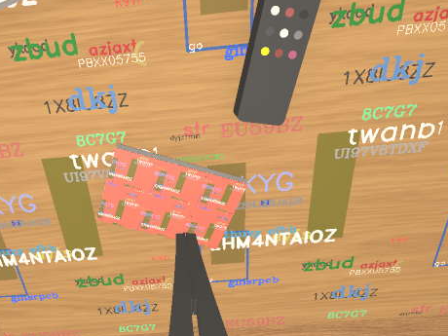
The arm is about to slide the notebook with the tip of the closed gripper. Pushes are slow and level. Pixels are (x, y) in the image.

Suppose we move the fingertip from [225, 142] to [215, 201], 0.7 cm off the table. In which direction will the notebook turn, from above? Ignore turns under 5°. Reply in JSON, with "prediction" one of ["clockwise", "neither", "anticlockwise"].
{"prediction": "clockwise"}
